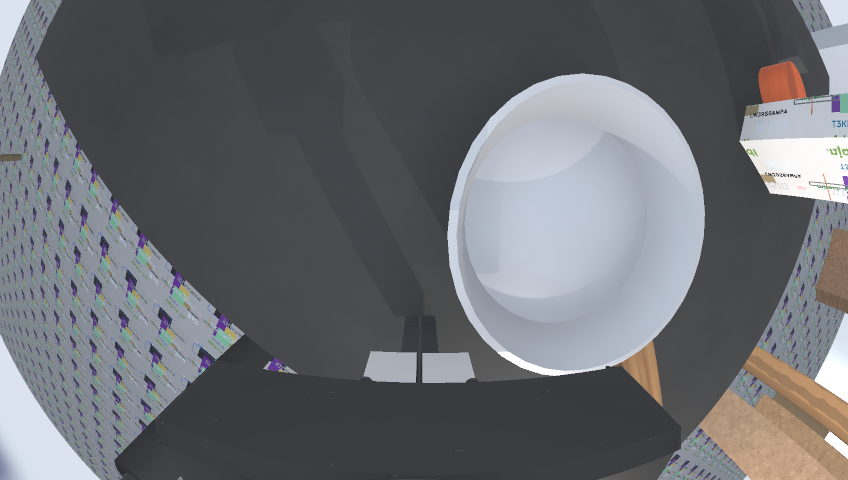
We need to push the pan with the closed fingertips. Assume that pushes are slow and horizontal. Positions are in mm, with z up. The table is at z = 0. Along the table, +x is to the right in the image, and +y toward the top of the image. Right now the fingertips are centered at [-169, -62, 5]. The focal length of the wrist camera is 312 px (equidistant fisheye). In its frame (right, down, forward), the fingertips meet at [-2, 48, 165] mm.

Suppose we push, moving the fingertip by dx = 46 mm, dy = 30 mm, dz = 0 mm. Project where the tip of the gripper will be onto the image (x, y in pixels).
[506, 273]

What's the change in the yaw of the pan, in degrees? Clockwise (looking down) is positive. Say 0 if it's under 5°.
0

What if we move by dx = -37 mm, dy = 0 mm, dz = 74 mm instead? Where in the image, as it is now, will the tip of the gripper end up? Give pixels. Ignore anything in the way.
[313, 413]

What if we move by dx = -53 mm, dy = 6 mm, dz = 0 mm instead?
[324, 315]

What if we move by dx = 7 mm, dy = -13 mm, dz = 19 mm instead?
[434, 365]

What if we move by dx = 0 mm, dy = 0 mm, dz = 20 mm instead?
[419, 345]

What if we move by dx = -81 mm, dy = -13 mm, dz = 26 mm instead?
[266, 363]
